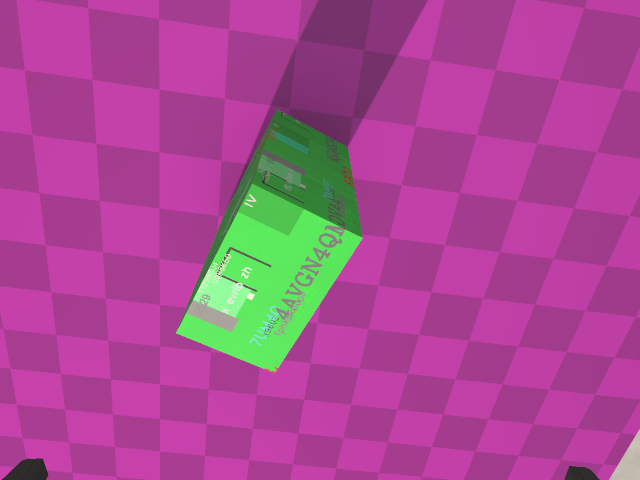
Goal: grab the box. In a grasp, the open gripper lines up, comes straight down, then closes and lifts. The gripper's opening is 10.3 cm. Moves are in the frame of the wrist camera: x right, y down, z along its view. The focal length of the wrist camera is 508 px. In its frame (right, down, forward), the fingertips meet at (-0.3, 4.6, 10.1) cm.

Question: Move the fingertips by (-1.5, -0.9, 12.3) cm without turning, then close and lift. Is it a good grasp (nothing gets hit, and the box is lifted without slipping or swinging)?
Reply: No
